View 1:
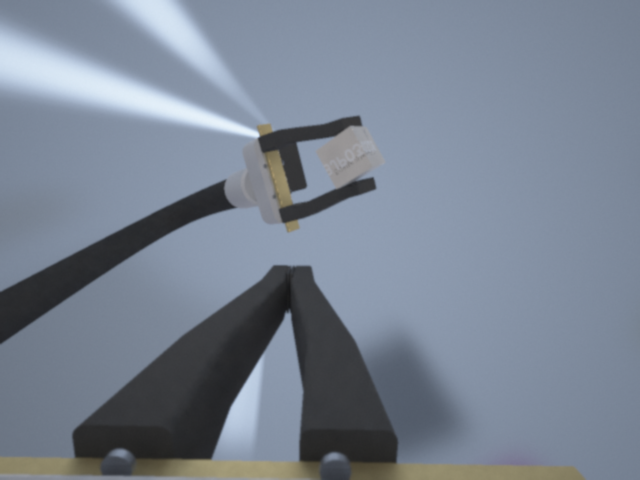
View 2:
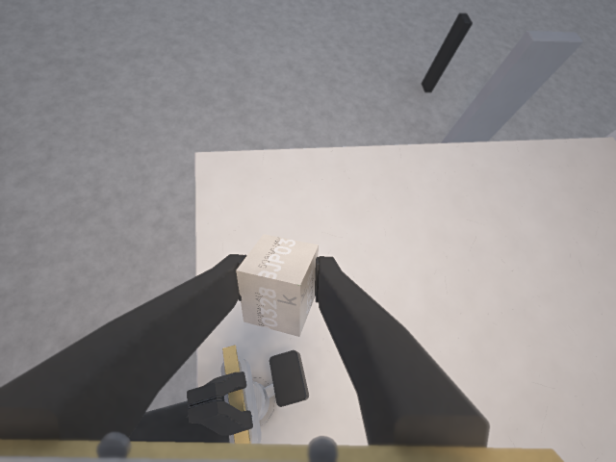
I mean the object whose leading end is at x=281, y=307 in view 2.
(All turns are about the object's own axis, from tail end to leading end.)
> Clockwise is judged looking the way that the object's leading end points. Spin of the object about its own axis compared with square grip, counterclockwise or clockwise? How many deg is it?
clockwise, 16.4°

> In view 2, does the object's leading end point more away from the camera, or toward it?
away

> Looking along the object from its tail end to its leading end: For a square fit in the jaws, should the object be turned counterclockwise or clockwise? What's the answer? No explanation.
counterclockwise
